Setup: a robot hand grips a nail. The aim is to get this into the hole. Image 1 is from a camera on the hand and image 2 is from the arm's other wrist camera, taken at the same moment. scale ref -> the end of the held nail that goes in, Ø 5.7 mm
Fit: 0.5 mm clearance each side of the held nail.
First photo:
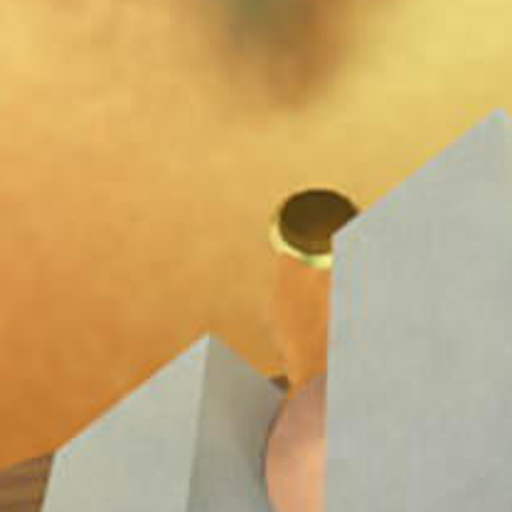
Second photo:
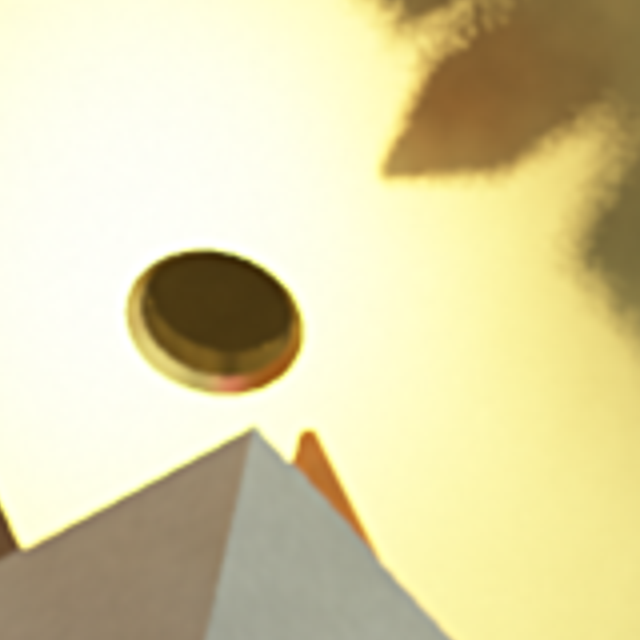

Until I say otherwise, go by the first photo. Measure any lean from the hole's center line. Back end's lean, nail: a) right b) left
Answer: a

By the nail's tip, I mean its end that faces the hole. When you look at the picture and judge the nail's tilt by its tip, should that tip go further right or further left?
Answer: The tip should go further right.

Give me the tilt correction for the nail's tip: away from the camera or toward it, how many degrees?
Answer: Toward the camera, 15°

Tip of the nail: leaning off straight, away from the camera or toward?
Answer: Away

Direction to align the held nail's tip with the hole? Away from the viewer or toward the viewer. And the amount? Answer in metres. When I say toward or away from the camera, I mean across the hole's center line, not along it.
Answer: Away, 0.0049 m

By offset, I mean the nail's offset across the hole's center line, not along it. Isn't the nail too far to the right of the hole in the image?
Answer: No
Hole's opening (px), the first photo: (317, 228)
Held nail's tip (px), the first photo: (283, 256)
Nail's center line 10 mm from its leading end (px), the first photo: (311, 321)
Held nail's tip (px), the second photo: (307, 434)
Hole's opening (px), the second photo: (214, 323)
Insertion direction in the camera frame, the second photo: [0.06, -0.69, 0.72]
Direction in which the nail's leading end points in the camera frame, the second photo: [-0.14, -0.86, 0.49]
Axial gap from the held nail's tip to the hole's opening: 0.0092 m
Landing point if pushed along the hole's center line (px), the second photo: (335, 300)
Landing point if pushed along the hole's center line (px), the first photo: (289, 177)
